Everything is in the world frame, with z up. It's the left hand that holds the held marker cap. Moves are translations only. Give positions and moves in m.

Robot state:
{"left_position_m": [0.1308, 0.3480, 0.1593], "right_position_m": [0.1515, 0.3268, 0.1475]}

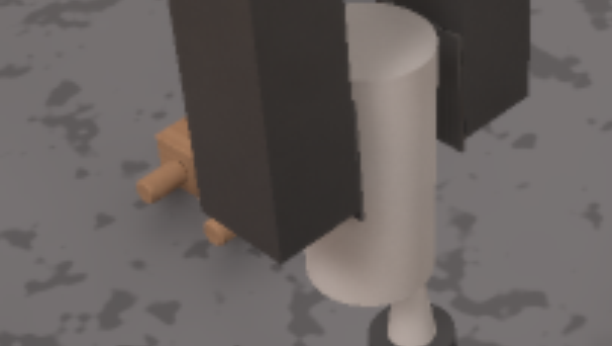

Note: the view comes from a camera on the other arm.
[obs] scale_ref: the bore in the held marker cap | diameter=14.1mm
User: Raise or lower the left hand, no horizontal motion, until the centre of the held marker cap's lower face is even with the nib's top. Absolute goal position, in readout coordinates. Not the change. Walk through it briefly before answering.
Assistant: Now at [0.1308, 0.3480, 0.1593]
Move by [0.0000, 0.0000, -0.0032]
x: 0.1308 + 0.0000 = 0.1308
y: 0.3480 + 0.0000 = 0.3480
z: 0.1593 - 0.0032 = 0.1561
Answer: [0.1308, 0.3480, 0.1561]
